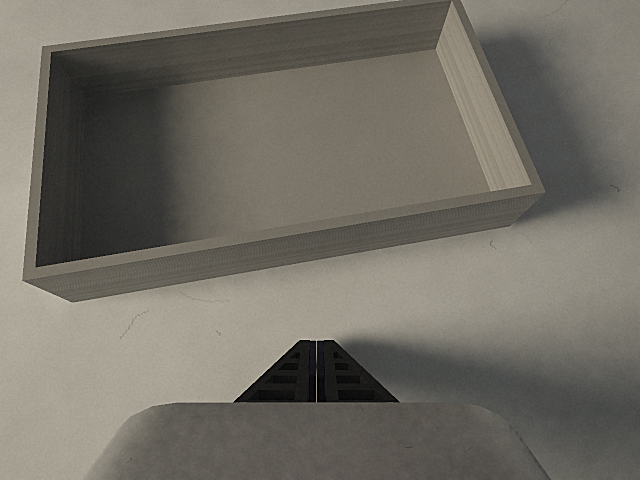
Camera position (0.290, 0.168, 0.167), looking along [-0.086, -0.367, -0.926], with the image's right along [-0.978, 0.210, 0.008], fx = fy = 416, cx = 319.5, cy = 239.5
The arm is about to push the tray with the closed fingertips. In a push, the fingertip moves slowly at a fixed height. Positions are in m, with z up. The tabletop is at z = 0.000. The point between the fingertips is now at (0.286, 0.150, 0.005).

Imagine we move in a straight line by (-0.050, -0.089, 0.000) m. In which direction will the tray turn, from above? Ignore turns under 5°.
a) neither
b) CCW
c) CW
b

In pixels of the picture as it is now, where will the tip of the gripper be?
(381, 140)

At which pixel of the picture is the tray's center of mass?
(279, 145)

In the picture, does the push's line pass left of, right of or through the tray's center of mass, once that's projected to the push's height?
Right of it
